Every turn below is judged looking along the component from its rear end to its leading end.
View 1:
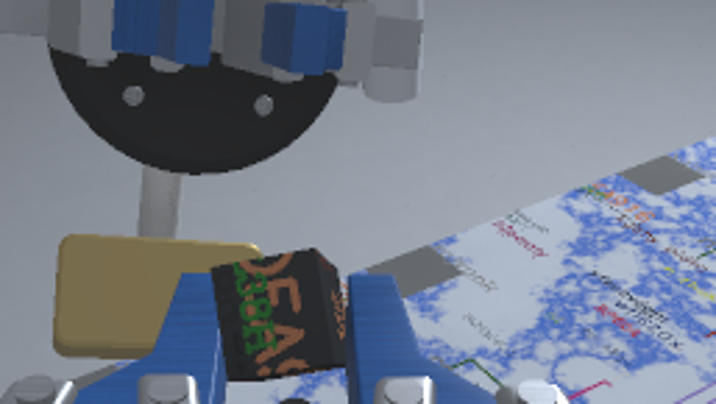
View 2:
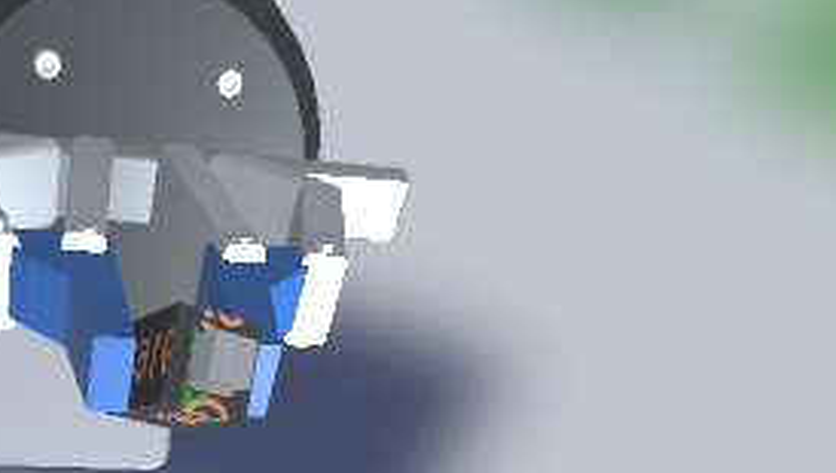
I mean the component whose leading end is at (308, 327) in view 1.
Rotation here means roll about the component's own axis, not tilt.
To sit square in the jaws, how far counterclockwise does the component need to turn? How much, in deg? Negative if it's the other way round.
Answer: -10
